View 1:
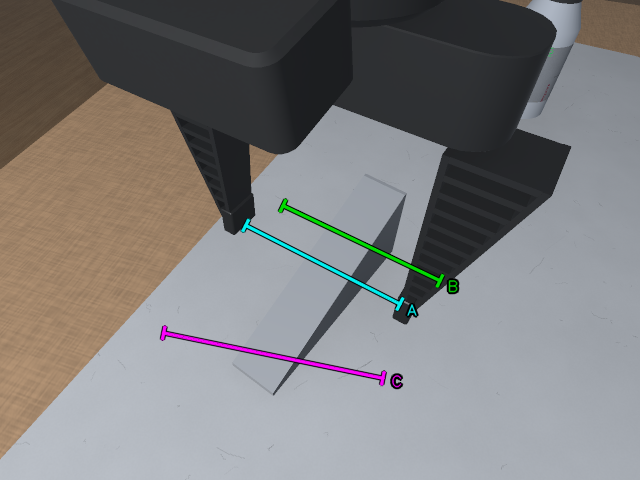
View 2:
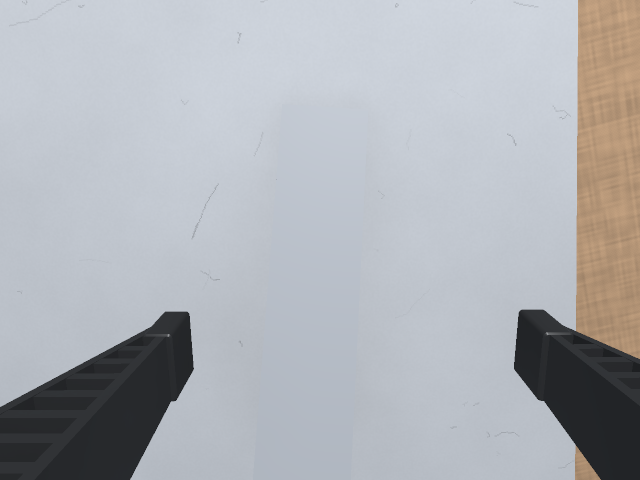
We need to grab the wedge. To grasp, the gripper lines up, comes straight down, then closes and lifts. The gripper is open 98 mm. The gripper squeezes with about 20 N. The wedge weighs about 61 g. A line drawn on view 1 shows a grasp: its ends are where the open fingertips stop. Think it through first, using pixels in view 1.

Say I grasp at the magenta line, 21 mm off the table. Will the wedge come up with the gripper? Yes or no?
Open fingertips: [163, 332] and [382, 378]
Way in: clear.
Between the pads: nothing. They close 11 mm short of it.
Answer: No
